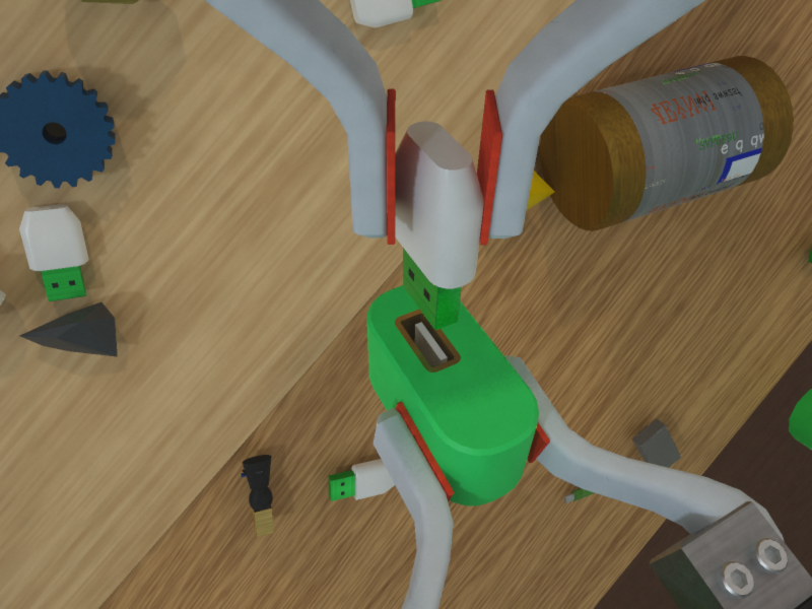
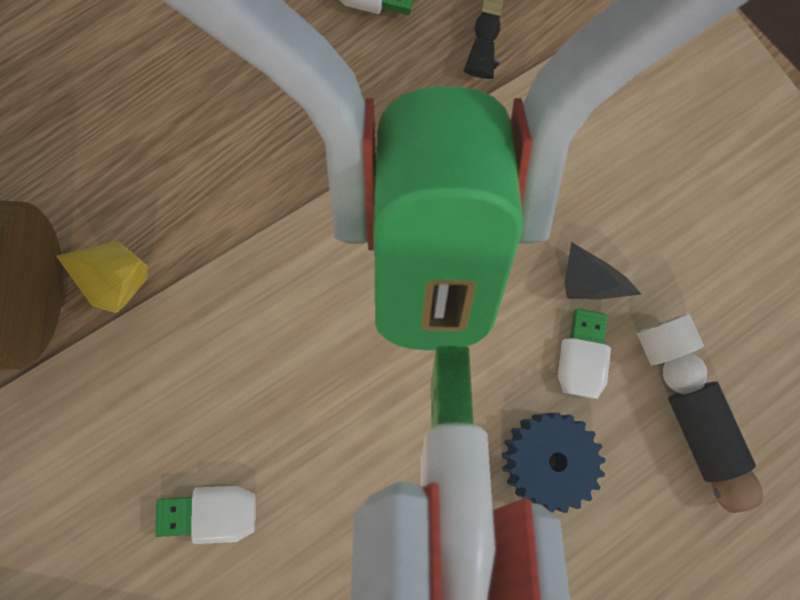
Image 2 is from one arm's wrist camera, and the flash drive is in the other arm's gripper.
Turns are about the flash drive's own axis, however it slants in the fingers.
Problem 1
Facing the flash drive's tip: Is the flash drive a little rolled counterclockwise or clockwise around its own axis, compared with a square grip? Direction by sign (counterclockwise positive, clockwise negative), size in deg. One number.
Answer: -27
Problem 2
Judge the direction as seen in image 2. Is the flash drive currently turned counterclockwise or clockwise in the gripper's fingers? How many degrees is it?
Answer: Counterclockwise, 27°
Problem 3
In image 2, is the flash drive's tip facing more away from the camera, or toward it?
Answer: Away
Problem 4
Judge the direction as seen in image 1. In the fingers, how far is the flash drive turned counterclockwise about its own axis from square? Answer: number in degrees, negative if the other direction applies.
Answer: 27
